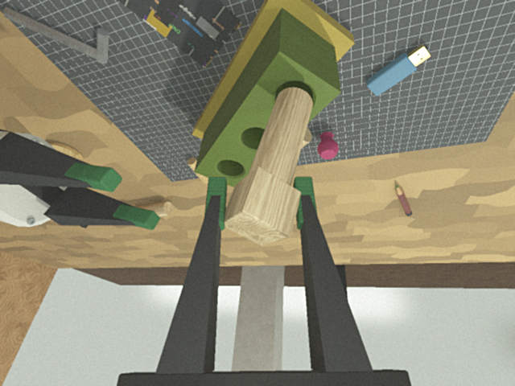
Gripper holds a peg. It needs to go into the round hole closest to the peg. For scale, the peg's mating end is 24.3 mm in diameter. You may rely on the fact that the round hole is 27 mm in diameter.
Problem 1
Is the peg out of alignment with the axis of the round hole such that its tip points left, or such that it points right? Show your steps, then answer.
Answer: Tip at [294, 103]
50 mm back along its center line: [276, 160]
If it were straight, that would be at [294, 161]
The difference has a component of 18.0 px left
At about 1.75 px/mm, that's 18.0 / 1.75 = 10.3 mm
Its back end leans asin(10.3 / 50) = 12° that way, so its tip points right
Answer: Right
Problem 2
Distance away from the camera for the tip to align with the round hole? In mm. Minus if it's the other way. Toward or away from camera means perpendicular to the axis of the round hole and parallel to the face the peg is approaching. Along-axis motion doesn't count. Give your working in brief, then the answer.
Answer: Tip at [294, 103], round hole at [293, 99]
Gap along the axis ≈ 9.1 mm
Pushed straight in, it lands at [294, 94]
Its miss has a component of 5.2 px toward the camera
Scale that way ≈ 1.2 px/mm
Offset = 5.2 / 1.2 = 4.3 mm
Answer: 4.3
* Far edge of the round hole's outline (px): [293, 114]
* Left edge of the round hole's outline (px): [274, 100]
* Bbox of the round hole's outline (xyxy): [274, 82, 313, 114]
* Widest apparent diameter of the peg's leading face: 36 px
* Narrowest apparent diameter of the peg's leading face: 29 px
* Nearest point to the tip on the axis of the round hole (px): [293, 108]
